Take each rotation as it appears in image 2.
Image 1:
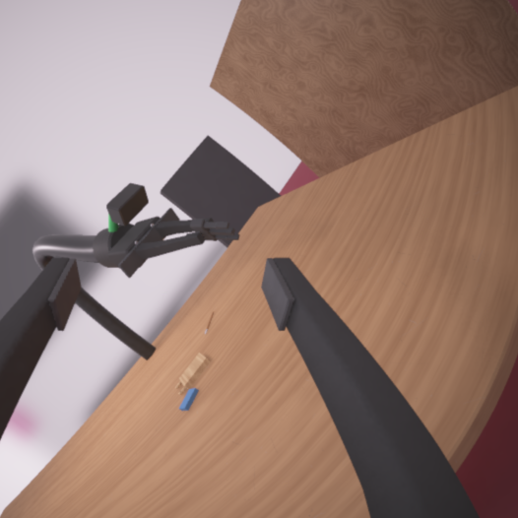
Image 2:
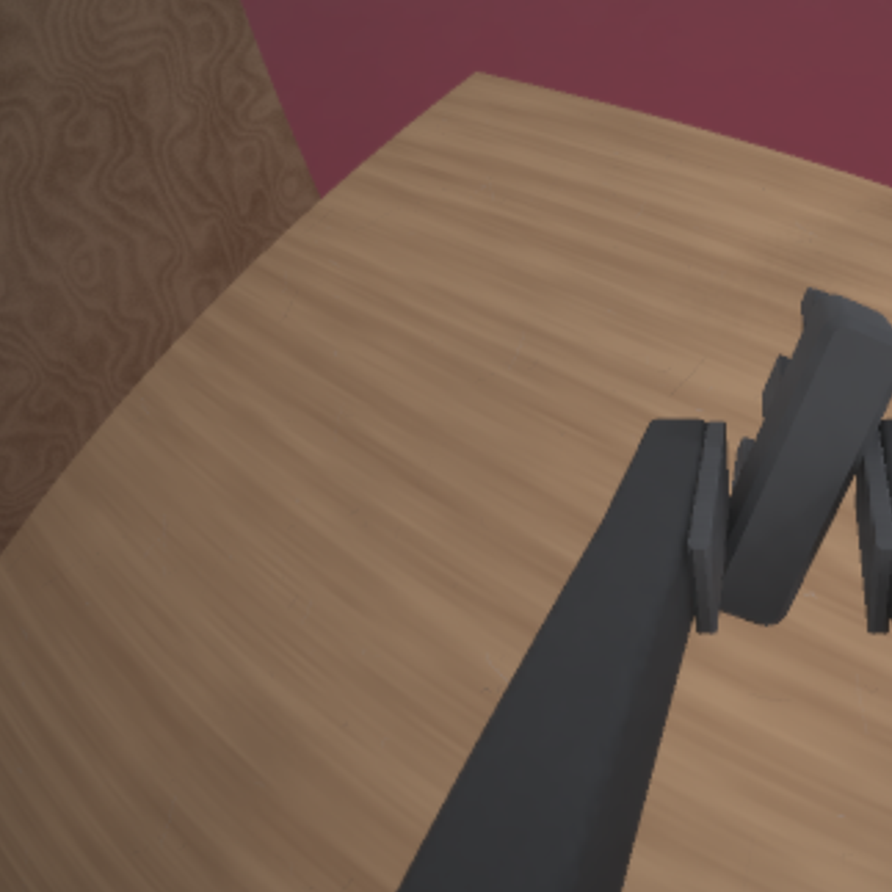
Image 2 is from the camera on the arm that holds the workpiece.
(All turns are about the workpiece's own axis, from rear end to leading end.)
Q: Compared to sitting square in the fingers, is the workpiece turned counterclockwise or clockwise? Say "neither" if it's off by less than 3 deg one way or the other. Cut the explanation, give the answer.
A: Clockwise
